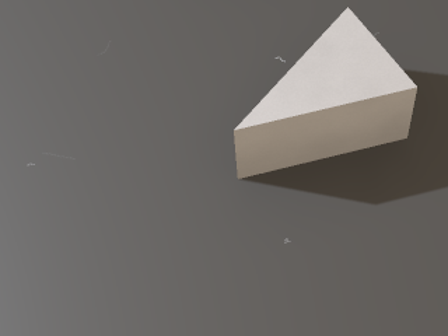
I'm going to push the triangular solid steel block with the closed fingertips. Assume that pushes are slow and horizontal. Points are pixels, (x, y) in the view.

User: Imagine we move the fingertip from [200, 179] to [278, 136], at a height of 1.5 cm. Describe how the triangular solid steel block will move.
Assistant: It slides along with almost no turn.
